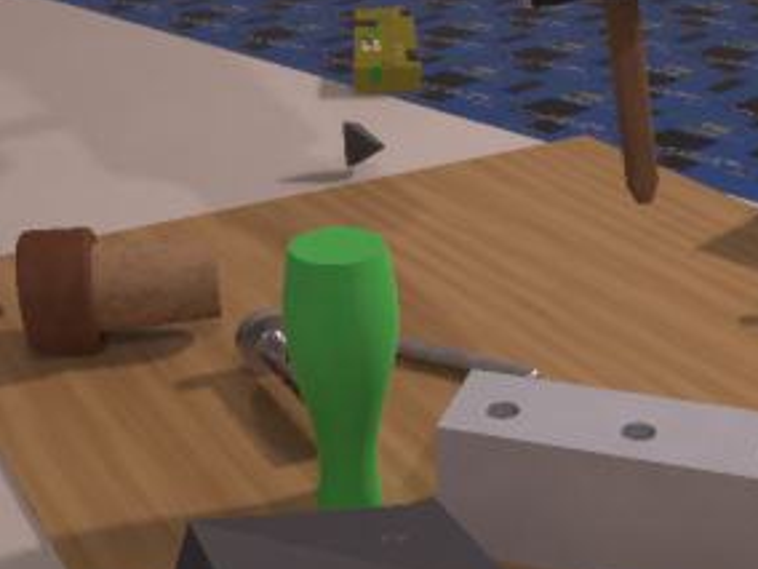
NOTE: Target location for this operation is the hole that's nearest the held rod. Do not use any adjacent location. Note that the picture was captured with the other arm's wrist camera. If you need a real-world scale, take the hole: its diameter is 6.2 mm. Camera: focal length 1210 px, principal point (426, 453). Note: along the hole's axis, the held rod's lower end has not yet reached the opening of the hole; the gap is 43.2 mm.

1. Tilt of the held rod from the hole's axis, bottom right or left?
Right
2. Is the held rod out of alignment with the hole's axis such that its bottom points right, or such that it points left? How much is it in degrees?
12° right
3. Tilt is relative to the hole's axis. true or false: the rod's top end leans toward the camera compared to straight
false
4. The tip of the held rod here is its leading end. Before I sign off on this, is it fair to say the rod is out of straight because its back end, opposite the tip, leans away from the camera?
Yes
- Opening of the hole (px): (637, 430)
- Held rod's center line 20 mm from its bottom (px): (629, 71)
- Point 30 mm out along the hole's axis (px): (652, 273)
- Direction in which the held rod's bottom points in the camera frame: [0.19, 0.90, 0.38]
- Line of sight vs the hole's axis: 59°
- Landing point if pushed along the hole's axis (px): (623, 438)
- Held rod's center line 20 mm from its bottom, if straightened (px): (656, 73)
